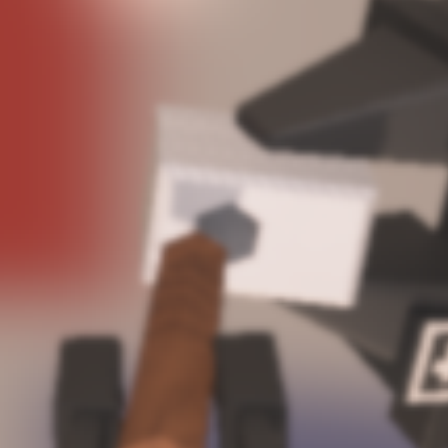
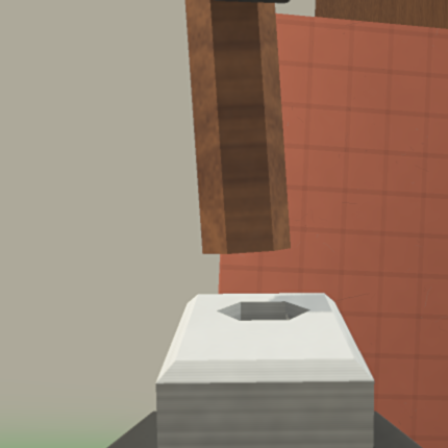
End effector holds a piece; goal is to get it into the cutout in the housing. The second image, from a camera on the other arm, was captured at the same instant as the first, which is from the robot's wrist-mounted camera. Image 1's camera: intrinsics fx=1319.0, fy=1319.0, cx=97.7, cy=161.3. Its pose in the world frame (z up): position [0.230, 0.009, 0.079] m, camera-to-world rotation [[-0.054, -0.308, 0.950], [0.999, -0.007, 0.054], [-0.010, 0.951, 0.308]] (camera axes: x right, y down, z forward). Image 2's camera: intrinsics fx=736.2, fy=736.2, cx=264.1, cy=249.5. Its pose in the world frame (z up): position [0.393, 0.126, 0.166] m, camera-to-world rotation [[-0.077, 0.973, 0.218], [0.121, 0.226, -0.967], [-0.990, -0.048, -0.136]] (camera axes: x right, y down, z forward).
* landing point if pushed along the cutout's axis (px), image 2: (247, 301)
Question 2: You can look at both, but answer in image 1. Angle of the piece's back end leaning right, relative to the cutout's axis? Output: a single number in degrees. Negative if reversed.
-7.0
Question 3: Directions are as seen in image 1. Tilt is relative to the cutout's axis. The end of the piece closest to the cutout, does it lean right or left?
It leans right.
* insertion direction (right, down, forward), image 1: [0.03, -0.38, 0.93]
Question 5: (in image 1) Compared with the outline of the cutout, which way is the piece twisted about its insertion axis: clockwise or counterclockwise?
It's twisted counterclockwise.
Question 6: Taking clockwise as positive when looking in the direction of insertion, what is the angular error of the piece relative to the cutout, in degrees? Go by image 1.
-5.8°
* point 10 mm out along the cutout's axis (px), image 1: (230, 264)
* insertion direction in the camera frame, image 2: [0.01, 0.99, 0.15]
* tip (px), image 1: (194, 262)
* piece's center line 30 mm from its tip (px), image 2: (231, 16)
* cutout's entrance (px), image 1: (225, 235)
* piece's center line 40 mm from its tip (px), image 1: (168, 418)
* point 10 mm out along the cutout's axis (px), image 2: (263, 230)
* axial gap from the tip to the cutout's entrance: 6.7 mm
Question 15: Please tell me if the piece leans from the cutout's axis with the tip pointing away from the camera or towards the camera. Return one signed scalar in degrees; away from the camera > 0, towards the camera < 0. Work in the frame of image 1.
-1.6
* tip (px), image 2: (246, 251)
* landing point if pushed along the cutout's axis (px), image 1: (192, 243)
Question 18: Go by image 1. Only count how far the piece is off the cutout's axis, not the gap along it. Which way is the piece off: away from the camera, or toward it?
away
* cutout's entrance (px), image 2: (263, 310)
